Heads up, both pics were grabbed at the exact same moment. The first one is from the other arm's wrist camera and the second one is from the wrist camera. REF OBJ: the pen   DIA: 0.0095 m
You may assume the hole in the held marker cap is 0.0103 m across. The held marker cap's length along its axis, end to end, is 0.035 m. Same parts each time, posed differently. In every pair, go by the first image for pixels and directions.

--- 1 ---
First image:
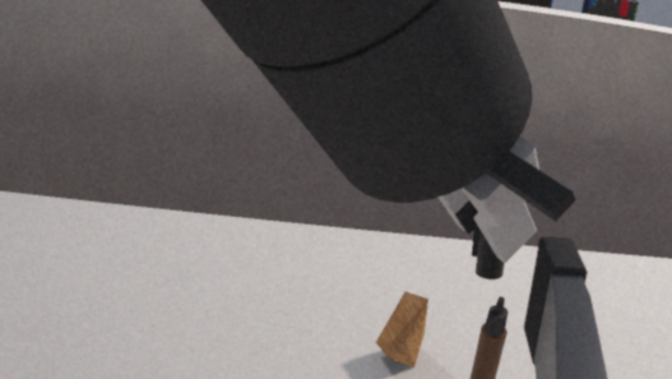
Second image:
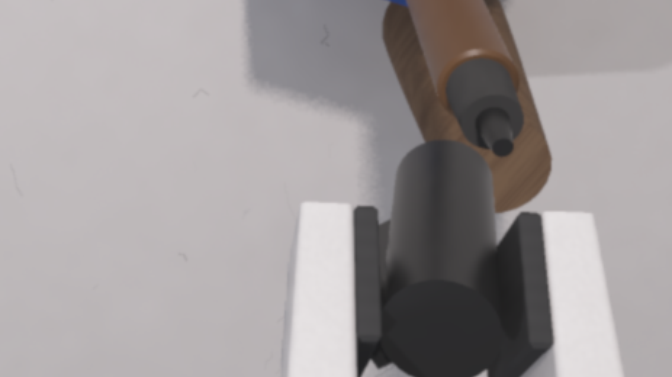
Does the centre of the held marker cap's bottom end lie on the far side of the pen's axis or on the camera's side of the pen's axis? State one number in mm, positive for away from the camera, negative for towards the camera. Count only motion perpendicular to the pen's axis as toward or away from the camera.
4.9
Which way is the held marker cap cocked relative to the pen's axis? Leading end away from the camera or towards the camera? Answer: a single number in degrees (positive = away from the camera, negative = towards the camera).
-10
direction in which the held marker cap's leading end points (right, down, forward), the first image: [-0.07, 0.93, 0.36]

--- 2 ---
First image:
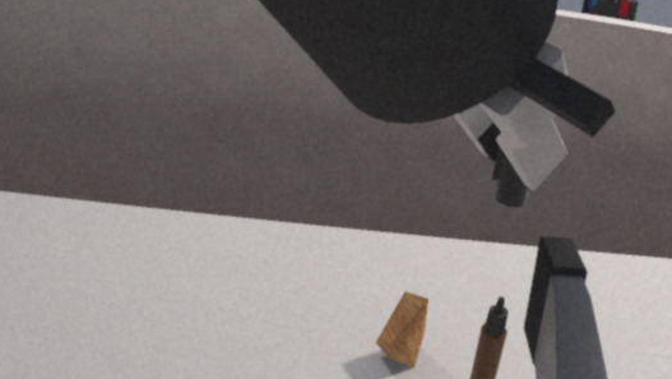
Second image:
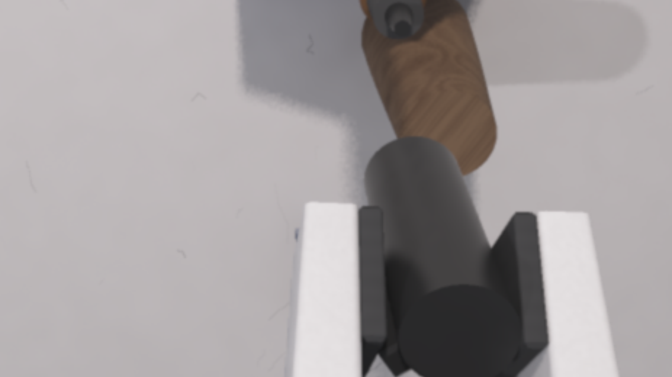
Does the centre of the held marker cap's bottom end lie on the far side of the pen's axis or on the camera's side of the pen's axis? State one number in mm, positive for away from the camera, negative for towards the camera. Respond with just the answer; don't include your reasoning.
-1.3
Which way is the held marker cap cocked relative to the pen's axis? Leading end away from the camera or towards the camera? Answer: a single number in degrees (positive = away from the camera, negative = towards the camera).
2
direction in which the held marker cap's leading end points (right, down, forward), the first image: [-0.11, 0.82, 0.56]

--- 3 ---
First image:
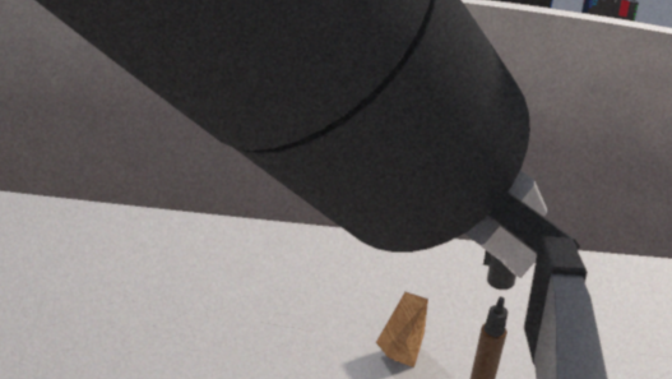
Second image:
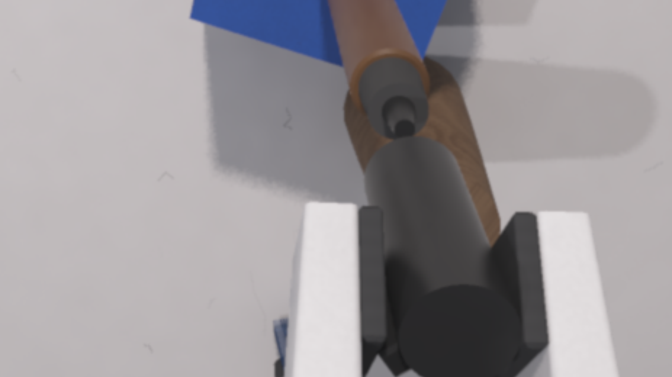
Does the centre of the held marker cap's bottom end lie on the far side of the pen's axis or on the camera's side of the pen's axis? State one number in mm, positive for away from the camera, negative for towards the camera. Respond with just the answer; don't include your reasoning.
-2.0
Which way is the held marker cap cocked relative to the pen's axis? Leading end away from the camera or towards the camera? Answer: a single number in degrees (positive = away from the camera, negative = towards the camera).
3
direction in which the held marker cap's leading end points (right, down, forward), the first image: [-0.07, 0.82, 0.57]

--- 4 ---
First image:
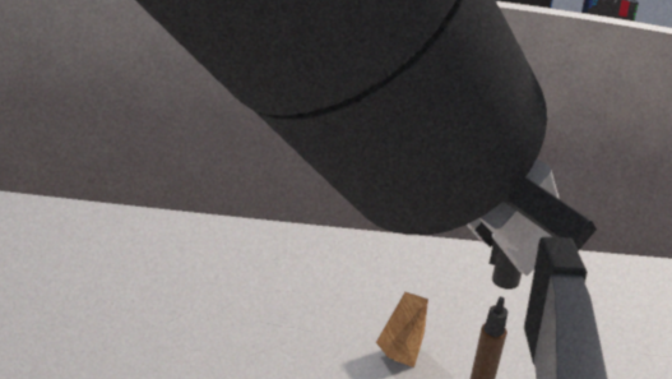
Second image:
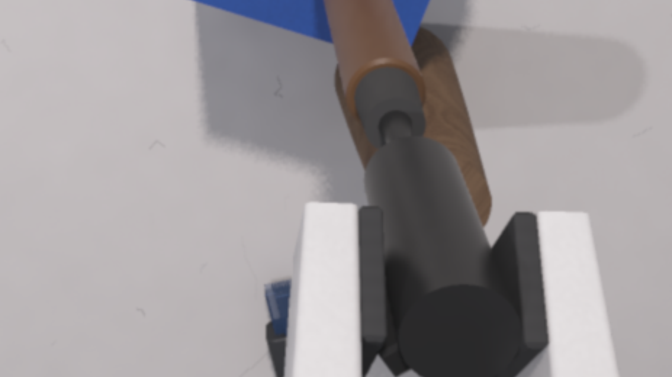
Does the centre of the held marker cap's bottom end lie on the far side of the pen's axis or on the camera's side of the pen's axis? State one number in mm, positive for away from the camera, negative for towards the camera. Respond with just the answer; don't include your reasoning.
0.0
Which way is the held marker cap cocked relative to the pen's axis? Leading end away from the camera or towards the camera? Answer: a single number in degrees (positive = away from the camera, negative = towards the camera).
0
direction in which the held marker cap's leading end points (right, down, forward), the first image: [-0.11, 0.84, 0.53]
